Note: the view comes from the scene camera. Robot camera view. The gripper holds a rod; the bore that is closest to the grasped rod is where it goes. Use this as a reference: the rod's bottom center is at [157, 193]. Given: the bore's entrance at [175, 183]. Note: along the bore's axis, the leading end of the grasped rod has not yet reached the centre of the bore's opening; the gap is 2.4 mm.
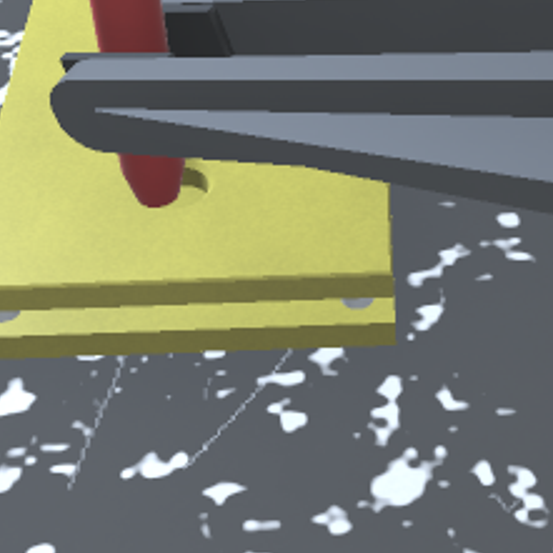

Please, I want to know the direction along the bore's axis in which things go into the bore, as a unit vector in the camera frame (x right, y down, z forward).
[0.05, 0.78, 0.62]

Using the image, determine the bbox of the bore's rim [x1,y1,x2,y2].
[143, 162, 208, 204]

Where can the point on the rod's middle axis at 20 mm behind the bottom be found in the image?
[140, 87]

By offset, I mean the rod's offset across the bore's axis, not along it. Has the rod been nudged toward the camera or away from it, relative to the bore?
Toward it

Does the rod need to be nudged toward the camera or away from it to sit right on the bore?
Away from it

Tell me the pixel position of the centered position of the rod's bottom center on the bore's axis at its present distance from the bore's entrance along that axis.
[173, 171]

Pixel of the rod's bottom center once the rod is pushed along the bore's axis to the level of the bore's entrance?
[159, 205]

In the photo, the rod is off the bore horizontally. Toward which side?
The left side

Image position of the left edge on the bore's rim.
[143, 188]

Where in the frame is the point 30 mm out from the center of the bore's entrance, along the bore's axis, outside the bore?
[150, 23]

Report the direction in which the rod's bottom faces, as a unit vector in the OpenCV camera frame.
[0.05, 0.78, 0.62]

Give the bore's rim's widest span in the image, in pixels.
65 px

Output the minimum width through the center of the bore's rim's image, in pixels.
41 px
